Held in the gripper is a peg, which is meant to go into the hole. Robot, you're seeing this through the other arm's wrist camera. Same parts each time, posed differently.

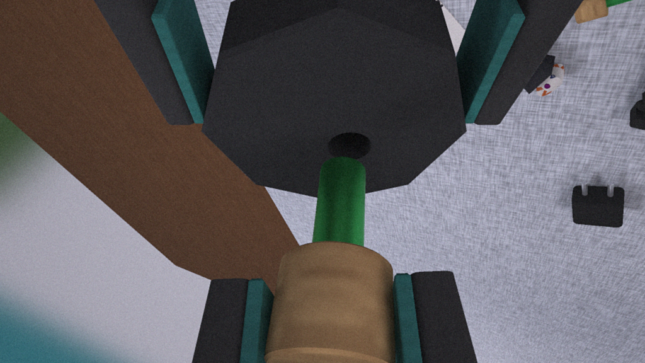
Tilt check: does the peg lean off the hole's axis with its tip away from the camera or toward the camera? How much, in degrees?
Away, 5°
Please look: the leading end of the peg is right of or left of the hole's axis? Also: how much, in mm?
Left, 2 mm
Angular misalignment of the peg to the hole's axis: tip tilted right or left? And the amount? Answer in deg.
Right, 5°
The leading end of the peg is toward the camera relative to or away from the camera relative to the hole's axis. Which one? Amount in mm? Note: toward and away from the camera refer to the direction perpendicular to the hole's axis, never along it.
Toward, 3 mm
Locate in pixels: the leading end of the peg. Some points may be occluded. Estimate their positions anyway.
(343,171)
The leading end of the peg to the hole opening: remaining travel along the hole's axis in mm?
8 mm

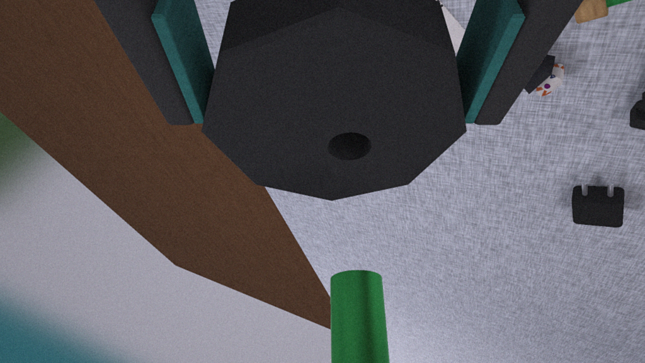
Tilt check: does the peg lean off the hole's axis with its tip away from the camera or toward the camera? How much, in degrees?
0°
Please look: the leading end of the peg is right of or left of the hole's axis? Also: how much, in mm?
0 mm
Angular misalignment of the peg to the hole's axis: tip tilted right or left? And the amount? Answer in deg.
0°
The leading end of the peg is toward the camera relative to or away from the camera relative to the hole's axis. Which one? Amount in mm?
0 mm
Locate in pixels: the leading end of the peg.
(356,279)
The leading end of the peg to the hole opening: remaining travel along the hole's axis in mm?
30 mm

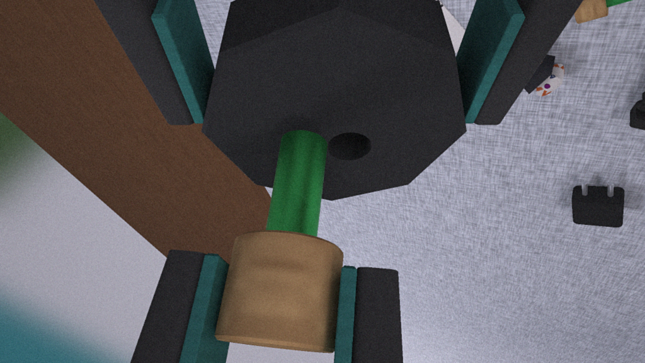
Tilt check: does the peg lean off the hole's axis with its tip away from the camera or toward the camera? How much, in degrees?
Toward, 8°
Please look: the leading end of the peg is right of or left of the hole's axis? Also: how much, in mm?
Left, 9 mm
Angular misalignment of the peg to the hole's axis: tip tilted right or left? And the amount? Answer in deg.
Right, 6°
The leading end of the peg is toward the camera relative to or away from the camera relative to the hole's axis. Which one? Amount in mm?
Toward, 7 mm
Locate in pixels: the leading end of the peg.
(304,143)
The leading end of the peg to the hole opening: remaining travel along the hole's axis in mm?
5 mm

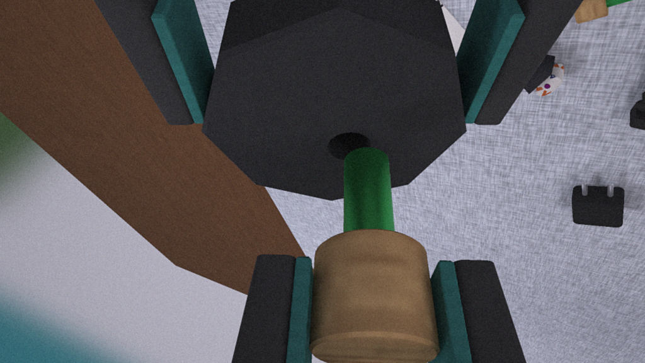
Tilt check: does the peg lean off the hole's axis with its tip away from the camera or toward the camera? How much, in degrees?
Away, 5°
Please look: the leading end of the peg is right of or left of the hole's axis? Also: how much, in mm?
Right, 3 mm
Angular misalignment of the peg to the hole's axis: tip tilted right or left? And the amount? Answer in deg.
Right, 2°
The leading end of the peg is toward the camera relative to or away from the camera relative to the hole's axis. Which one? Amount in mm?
Toward, 2 mm
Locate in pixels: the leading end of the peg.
(366,162)
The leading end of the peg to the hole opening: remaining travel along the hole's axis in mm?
6 mm

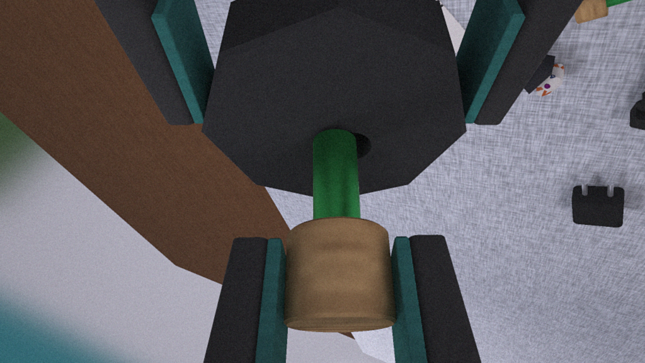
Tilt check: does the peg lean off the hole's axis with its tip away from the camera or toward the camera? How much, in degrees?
Toward, 5°
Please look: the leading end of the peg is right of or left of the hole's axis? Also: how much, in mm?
Left, 3 mm
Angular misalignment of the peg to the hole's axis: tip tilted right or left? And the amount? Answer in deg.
0°
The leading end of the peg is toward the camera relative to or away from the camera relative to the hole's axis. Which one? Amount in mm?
Toward, 3 mm
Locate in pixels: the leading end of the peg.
(334,141)
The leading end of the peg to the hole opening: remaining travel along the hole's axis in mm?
1 mm

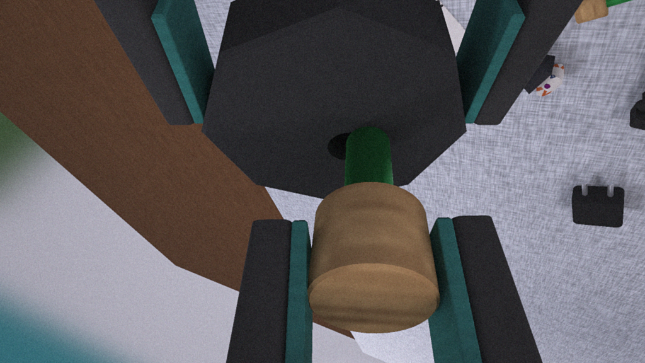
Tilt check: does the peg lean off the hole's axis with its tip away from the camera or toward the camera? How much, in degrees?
Away, 13°
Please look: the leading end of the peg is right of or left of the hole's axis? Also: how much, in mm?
Right, 4 mm
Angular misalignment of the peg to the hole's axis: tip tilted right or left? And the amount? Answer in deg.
Right, 3°
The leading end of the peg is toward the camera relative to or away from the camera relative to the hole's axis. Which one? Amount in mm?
Toward, 2 mm
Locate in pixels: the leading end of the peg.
(367,144)
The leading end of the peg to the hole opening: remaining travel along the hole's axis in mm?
1 mm

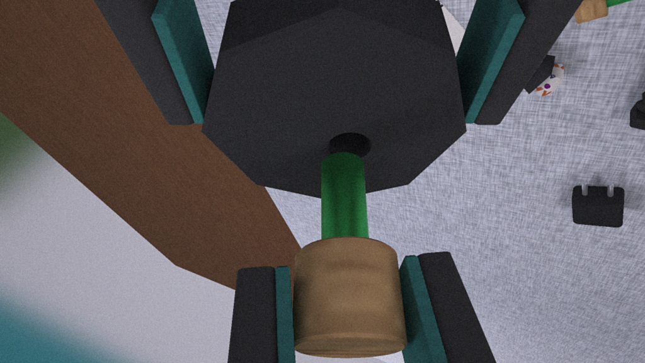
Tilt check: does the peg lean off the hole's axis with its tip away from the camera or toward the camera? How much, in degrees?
0°
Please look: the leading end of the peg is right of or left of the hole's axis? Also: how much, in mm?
Left, 2 mm
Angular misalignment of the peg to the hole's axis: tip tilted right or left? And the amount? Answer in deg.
0°
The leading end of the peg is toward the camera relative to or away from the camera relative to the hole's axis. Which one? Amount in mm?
Away, 1 mm
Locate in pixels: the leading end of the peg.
(342,165)
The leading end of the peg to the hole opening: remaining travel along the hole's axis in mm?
4 mm

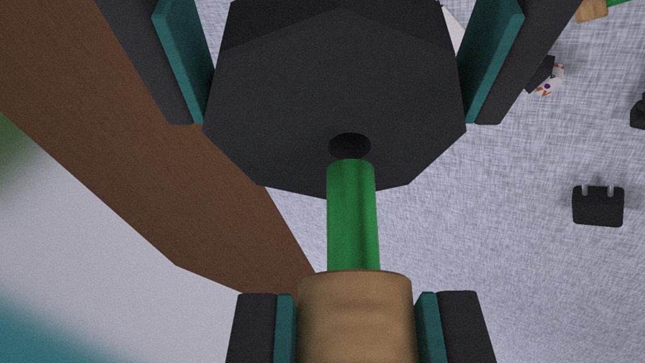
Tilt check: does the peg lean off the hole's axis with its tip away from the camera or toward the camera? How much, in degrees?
Toward, 8°
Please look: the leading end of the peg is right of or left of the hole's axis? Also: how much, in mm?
0 mm
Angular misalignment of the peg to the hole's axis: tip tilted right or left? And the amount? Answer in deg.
Right, 1°
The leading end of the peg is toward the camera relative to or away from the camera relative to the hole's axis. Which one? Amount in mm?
Toward, 6 mm
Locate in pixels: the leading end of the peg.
(350,170)
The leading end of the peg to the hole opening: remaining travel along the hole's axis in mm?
10 mm
